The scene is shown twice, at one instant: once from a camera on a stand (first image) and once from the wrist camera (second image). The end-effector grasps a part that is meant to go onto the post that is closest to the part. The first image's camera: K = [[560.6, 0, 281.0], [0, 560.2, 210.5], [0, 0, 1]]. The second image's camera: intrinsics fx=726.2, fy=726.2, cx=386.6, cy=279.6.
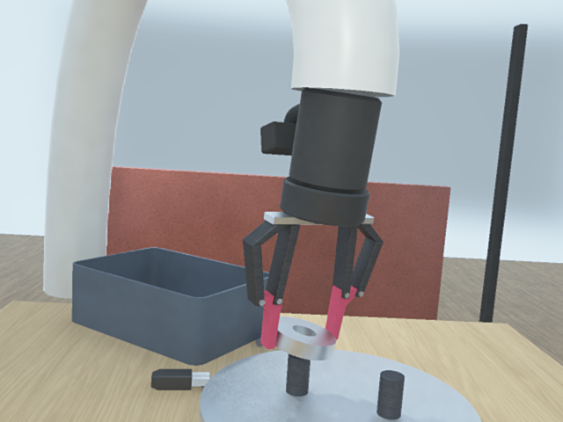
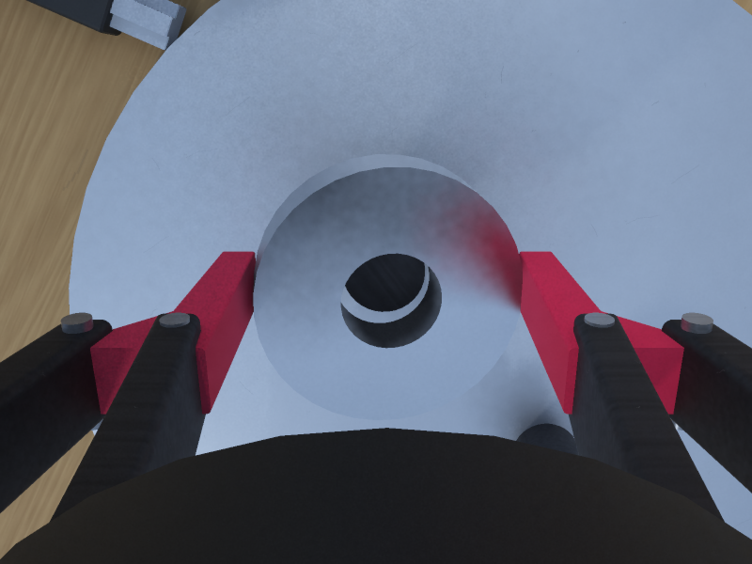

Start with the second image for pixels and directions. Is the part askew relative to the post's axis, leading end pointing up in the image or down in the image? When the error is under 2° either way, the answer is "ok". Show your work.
Leading end at (382, 279)
10 mm back along its center line: (390, 297)
If it were straight, that would be at (381, 292)
The difference has a component of 5.4 px down in the image
At about 4.77 px/mm, that's 5.4 / 4.77 = 1.1 mm
Its tail end leans asin(1.1 / 10) = 6° that way, so its leading end points up in the image
Answer: Up
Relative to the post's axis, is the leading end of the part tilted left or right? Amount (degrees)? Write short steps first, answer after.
Leading end at (382, 279)
10 mm back along its center line: (390, 297)
If it were straight, that would be at (381, 292)
The difference has a component of 9.0 px right
At about 4.95 px/mm, that's 9.0 / 4.95 = 1.8 mm
Its tail end leans asin(1.8 / 10) = 10° that way, so its leading end points left
Answer: Left, 10°
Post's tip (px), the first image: (299, 354)
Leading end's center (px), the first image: (300, 344)
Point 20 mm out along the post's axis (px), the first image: (301, 331)
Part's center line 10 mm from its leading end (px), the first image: (303, 333)
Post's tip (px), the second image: (383, 272)
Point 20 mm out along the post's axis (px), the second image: (380, 296)
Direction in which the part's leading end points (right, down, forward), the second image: [-0.15, -0.36, 0.92]
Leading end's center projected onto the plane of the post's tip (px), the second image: (383, 270)
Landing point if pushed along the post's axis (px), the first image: (299, 354)
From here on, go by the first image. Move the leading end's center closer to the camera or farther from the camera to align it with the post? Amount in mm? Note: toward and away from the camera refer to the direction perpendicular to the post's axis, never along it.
Closer, 0.4 mm
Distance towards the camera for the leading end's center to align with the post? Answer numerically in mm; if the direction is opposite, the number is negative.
0.4
